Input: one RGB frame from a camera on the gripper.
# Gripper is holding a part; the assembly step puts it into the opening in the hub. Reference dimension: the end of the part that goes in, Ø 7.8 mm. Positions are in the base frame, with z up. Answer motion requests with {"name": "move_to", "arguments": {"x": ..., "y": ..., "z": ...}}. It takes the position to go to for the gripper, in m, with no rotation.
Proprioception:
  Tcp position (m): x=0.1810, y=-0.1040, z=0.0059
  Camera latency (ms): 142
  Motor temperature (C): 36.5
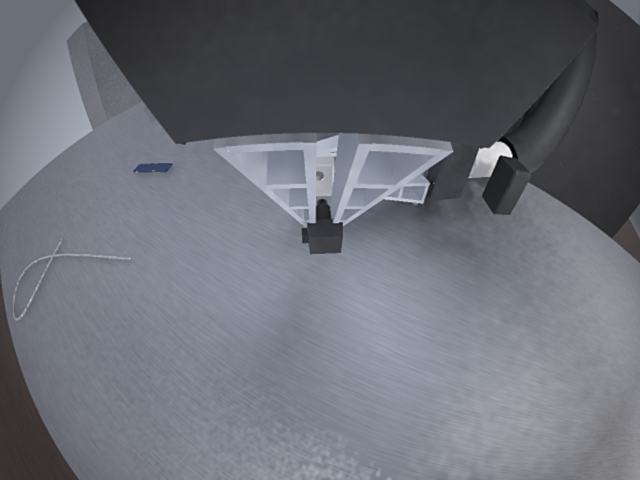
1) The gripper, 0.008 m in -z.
{"name": "move_to", "arguments": {"x": 0.1810, "y": -0.1040, "z": -0.0021}}
